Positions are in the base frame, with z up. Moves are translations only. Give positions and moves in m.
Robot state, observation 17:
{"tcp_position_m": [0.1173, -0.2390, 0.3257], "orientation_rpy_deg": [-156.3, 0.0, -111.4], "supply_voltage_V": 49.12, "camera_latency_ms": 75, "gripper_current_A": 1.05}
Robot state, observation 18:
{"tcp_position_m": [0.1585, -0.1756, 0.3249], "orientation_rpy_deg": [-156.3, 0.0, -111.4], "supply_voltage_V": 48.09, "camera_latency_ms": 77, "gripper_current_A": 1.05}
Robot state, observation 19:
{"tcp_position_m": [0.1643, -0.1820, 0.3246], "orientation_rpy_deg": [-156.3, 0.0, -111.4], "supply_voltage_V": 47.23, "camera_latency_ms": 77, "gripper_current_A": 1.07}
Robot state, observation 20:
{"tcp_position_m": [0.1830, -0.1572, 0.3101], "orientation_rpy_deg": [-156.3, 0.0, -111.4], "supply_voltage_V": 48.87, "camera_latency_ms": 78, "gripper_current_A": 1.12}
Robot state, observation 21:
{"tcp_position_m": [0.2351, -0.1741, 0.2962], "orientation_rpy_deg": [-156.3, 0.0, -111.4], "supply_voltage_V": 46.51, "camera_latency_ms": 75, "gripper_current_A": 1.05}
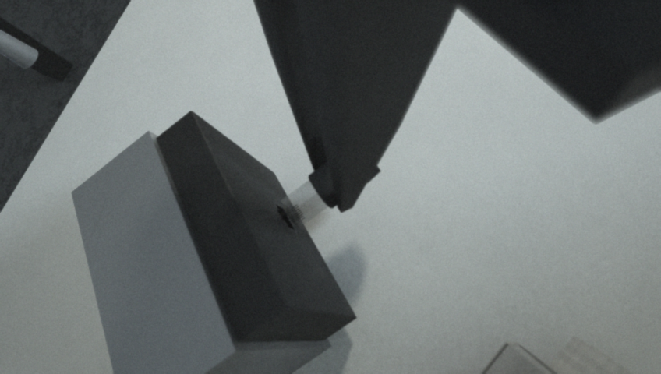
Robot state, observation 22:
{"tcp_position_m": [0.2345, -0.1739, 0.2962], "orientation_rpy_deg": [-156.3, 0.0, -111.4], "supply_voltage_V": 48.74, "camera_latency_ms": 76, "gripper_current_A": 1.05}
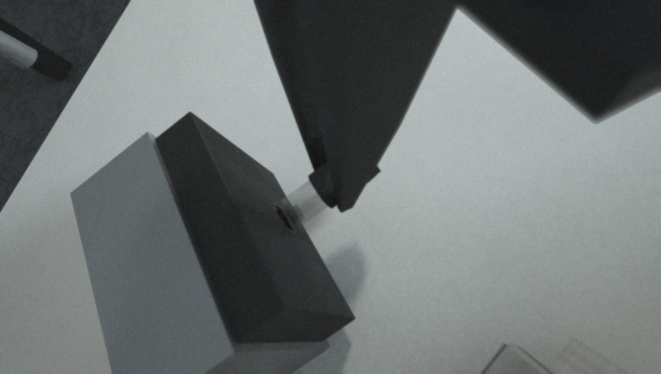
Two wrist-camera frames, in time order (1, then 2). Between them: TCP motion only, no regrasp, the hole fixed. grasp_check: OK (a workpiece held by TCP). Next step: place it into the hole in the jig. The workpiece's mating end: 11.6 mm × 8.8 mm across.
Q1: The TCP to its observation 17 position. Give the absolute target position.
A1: [0.1173, -0.2390, 0.3257]
